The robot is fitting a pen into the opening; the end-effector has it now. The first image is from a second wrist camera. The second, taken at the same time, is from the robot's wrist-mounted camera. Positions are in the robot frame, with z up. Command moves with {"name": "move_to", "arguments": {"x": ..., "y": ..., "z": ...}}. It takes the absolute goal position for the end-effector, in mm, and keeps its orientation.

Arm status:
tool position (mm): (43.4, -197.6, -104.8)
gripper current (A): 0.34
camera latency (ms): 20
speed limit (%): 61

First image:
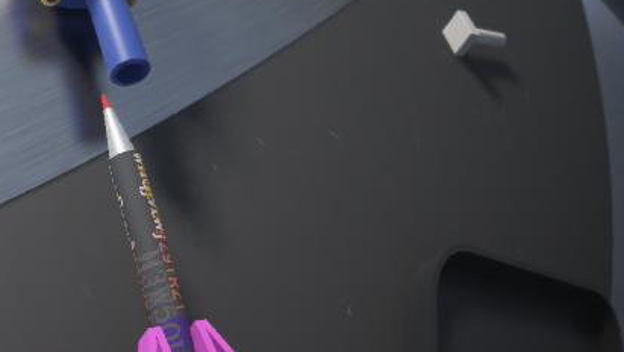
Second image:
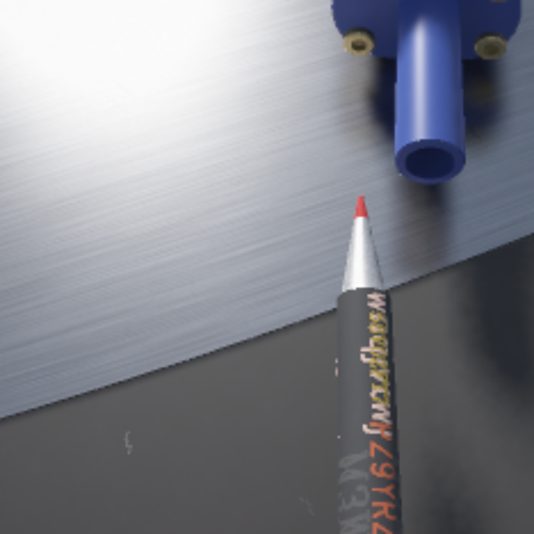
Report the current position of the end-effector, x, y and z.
(43.4, -197.6, -104.8)

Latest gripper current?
0.34 A
